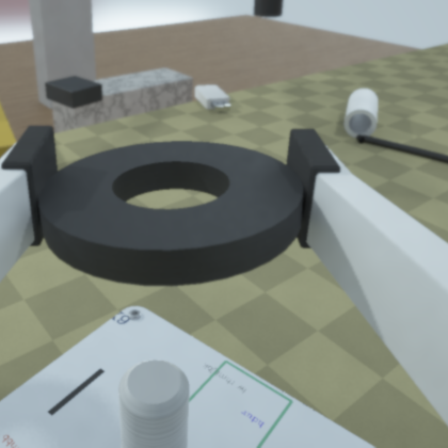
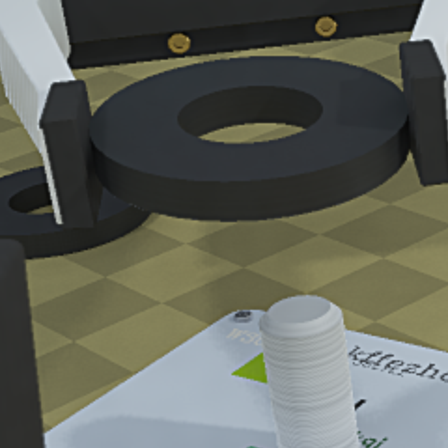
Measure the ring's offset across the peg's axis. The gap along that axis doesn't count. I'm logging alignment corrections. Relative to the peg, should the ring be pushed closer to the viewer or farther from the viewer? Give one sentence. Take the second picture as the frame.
It should be pushed farther from the viewer.

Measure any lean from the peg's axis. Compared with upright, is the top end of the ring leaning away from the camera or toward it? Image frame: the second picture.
toward

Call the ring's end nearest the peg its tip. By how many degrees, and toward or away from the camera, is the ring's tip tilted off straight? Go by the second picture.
4 degrees, away from the camera.

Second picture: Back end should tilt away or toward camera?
away

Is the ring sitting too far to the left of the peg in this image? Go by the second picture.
Yes

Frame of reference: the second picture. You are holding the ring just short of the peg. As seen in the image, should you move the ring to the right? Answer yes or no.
Yes

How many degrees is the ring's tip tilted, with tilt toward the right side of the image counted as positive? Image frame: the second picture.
-3°

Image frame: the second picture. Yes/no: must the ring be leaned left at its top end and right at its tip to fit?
yes

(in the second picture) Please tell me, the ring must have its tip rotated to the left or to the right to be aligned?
To the right.
